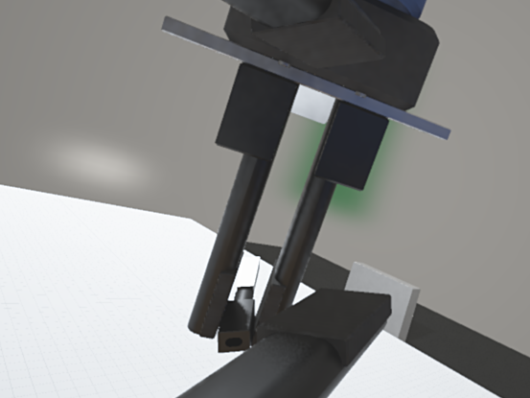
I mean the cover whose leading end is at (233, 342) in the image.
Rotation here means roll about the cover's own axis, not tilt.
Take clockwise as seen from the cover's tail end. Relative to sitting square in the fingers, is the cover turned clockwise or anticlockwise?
Clockwise

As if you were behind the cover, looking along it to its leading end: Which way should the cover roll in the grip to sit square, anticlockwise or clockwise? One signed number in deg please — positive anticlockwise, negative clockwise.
17
